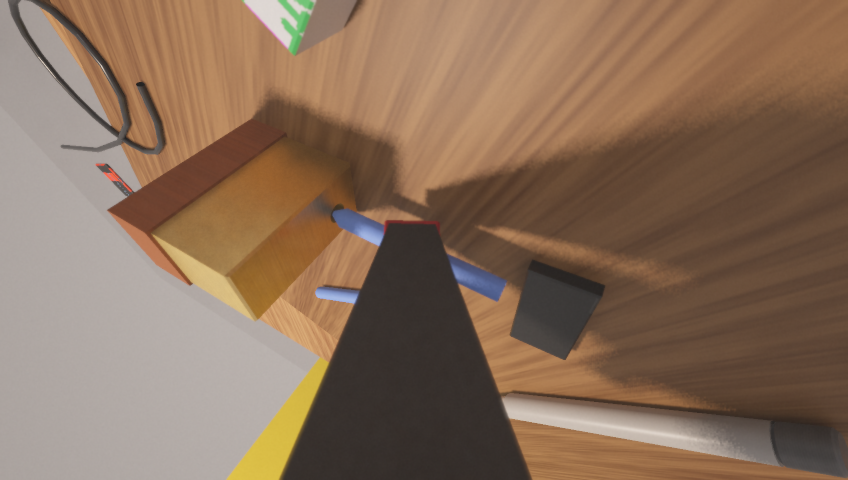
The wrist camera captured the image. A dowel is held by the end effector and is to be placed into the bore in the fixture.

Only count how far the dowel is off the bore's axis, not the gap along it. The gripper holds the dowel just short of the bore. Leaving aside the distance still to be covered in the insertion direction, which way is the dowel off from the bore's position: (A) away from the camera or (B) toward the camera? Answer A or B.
B

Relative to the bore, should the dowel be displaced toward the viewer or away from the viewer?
Away from the viewer

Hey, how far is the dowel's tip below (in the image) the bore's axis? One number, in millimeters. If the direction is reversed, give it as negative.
1

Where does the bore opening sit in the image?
[337, 213]

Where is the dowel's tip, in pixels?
[334, 213]

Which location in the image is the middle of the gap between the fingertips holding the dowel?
[411, 242]

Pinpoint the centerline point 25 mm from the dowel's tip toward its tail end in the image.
[398, 243]

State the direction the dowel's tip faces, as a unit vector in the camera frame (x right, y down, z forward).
[-0.87, -0.40, 0.29]

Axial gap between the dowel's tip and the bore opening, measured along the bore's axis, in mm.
0 mm

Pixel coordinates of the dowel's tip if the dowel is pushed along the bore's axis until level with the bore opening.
[334, 213]

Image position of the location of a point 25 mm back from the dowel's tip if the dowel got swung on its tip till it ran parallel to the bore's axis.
[398, 243]

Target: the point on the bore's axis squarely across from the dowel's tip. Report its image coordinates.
[337, 213]
